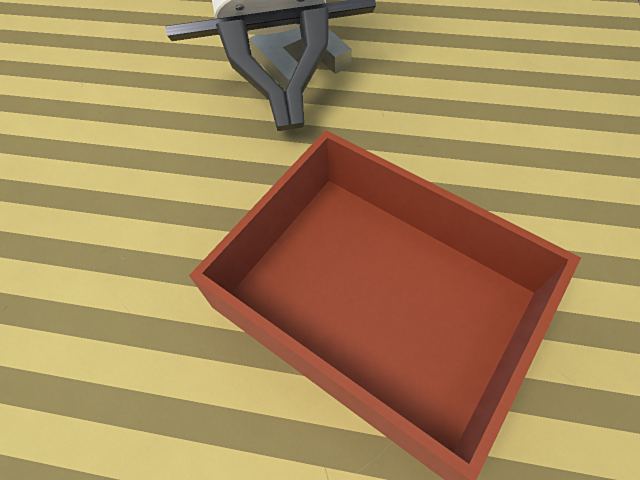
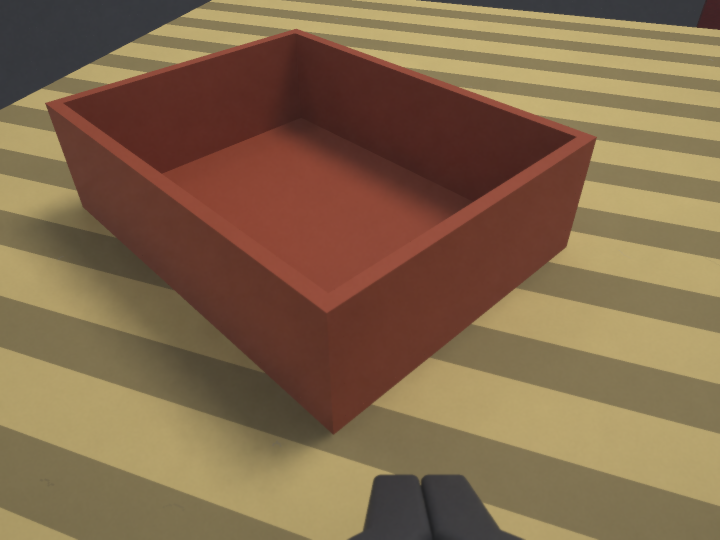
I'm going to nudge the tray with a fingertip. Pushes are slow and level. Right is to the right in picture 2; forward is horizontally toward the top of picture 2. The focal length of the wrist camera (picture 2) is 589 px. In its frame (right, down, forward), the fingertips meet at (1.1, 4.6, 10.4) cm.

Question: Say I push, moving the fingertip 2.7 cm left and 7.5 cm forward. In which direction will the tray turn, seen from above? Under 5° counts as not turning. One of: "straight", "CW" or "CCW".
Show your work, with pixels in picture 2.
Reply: The push goes from (419, 532) to (301, 264).
In picture 2, it goes mostly up.
The center of mass is at (310, 192).
The push's line passes left of the center of mass.
Pushing up, left of the center of mass, turns it clockwise.
Answer: CW

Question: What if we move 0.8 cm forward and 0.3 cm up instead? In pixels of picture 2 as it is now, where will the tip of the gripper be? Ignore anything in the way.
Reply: (417, 484)

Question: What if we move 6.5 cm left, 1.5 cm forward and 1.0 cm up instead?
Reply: (65, 428)
